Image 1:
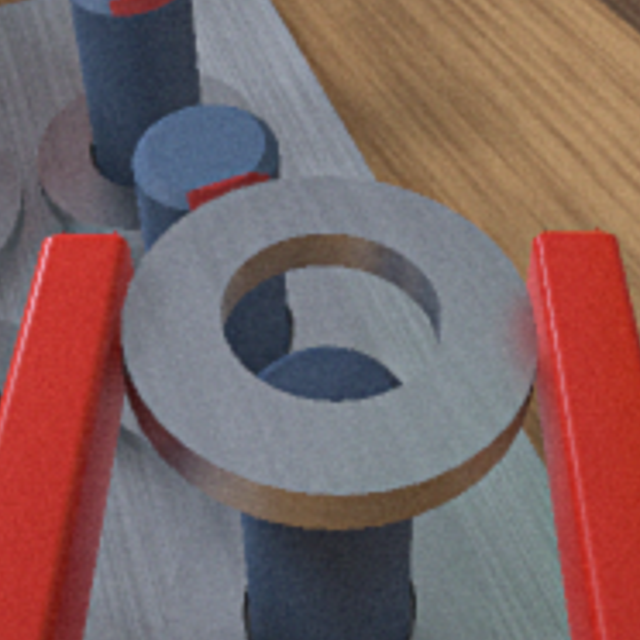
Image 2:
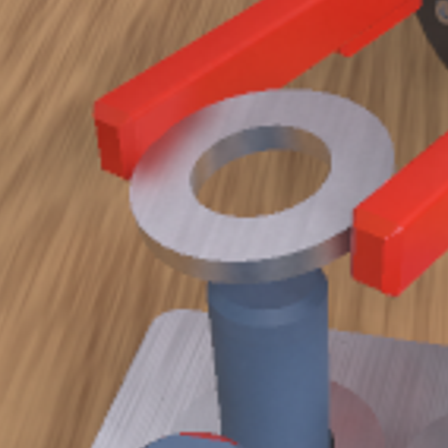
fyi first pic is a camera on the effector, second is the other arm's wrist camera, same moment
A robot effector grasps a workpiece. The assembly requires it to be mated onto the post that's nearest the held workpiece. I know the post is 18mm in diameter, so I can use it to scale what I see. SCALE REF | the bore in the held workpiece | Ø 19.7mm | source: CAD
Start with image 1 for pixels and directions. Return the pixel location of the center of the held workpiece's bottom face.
(329, 345)
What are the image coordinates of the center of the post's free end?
(324, 415)
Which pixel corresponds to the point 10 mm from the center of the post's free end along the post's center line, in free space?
(323, 350)
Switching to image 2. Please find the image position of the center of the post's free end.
(266, 277)
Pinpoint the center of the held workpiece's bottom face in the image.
(265, 194)
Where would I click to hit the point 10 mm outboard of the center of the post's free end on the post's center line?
(263, 220)
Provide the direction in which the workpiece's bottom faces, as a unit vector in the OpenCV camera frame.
[0.14, 0.61, 0.78]
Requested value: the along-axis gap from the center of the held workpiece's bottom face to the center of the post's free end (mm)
13.1 mm
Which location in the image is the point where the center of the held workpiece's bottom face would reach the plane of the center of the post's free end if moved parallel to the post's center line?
(270, 269)
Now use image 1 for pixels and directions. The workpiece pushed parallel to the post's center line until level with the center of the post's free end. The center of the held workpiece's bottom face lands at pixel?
(331, 431)
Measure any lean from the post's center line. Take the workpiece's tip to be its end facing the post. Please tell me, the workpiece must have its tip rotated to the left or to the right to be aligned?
To the right.
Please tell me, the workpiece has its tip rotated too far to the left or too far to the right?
Too far to the left.
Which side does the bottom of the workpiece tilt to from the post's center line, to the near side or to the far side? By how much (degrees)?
Near side, 7 deg
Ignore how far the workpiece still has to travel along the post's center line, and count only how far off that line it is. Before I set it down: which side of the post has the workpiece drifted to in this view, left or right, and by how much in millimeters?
Right, 0.6 millimeters
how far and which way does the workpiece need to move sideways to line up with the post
0.6 mm left
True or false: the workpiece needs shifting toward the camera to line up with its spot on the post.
False
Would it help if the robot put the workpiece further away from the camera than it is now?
Yes
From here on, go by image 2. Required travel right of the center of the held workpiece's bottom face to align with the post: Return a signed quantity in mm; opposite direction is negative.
-0.6
